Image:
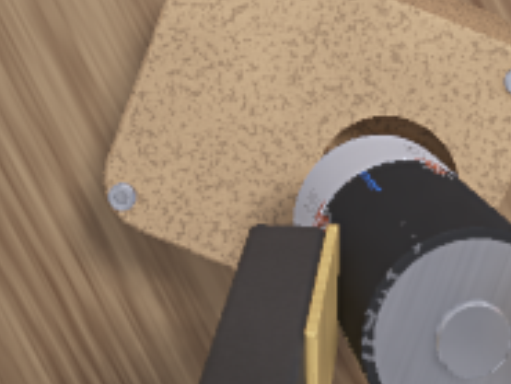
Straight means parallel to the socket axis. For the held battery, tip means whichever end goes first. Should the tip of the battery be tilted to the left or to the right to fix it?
The tip should be tilted to the right.
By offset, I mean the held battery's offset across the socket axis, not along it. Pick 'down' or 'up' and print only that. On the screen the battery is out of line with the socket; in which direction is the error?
up
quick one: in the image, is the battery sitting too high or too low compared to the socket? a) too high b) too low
a
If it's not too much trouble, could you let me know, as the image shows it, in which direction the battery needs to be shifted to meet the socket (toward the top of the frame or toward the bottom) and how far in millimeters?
Toward the bottom of the frame, 3.9 mm
